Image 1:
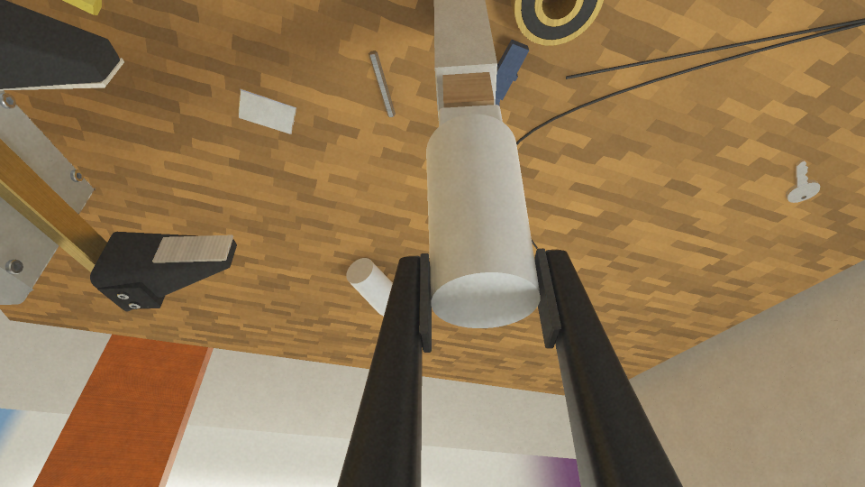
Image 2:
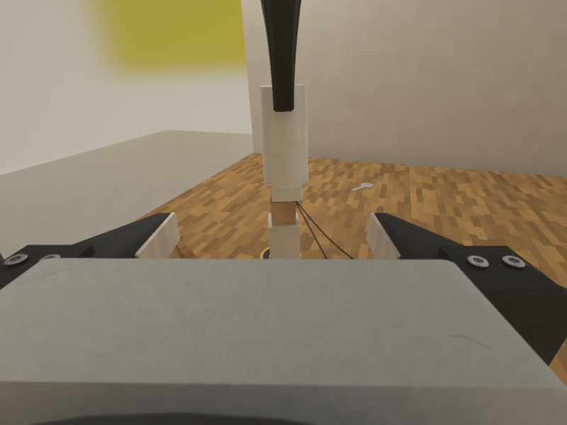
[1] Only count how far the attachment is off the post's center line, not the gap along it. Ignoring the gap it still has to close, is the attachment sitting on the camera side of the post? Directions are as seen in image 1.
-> No
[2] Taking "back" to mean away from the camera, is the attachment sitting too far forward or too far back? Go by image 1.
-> too far back
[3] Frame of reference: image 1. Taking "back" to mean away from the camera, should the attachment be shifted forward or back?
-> forward
